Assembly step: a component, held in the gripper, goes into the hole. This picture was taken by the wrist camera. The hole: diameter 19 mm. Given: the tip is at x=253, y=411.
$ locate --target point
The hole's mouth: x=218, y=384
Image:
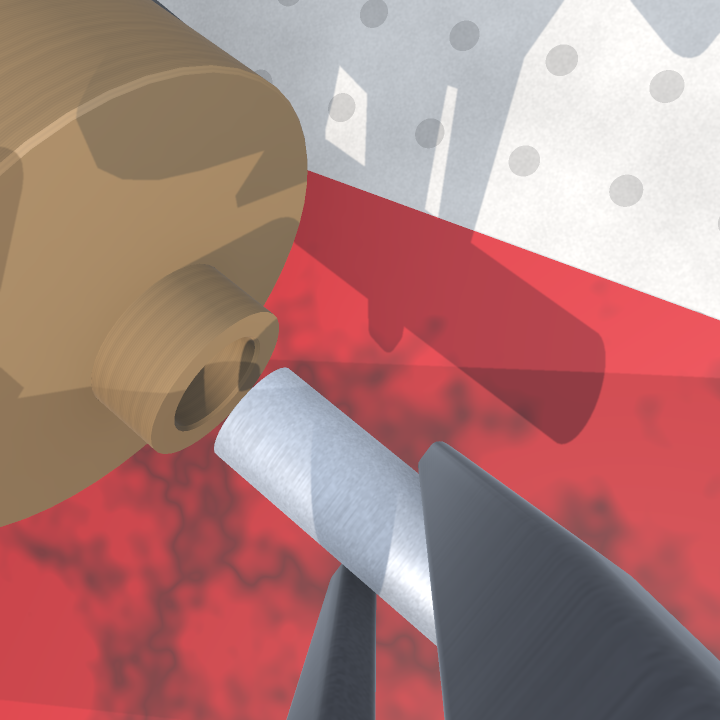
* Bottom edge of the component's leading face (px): x=217, y=454
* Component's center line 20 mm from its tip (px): x=344, y=487
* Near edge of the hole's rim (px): x=202, y=370
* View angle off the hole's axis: 69 degrees
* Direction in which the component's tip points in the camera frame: [-0.77, -0.60, 0.22]
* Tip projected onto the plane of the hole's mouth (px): x=221, y=384
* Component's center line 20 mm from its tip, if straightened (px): x=344, y=487
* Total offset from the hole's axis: 1.0 mm
